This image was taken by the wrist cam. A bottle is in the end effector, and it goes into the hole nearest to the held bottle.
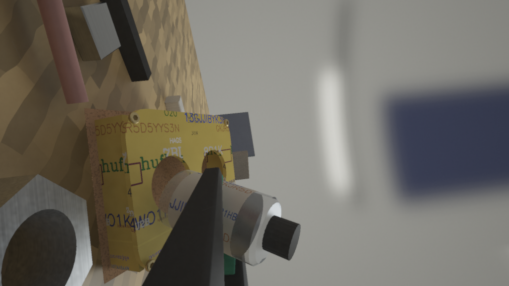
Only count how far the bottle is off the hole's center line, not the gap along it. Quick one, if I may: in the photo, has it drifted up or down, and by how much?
Down, 7.1 mm

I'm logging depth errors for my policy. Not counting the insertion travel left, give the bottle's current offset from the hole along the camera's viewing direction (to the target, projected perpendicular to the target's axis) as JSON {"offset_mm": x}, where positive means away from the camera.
{"offset_mm": -5.1}

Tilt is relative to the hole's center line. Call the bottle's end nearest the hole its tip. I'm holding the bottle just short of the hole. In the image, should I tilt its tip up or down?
Down
